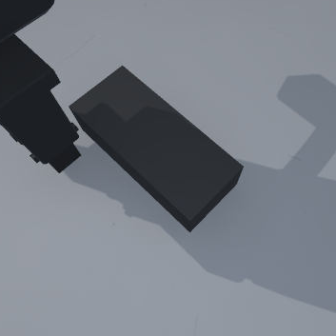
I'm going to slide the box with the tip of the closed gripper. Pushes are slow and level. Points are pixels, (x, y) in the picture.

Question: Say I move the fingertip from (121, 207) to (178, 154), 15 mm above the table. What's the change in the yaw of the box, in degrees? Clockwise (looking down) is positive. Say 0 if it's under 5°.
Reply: -24
